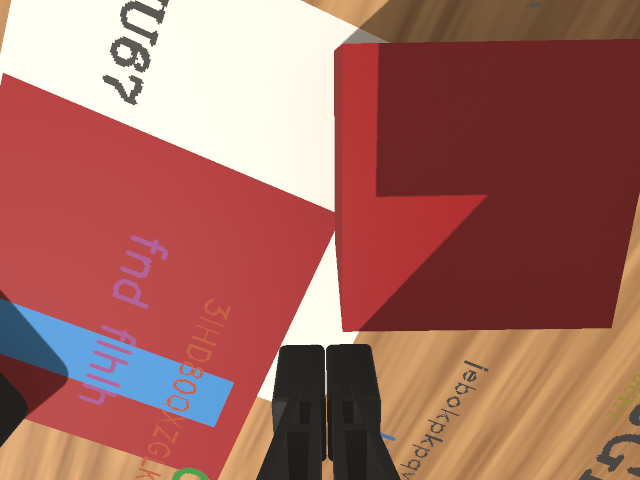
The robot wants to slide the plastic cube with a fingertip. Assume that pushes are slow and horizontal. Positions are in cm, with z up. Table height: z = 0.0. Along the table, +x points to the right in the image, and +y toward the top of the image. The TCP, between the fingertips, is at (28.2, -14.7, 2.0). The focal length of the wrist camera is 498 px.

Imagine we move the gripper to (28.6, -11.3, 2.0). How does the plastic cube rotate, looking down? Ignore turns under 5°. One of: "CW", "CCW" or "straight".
CW

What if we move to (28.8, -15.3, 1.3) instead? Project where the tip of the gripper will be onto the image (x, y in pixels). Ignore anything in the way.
(354, 376)

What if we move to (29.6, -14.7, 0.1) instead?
(386, 326)
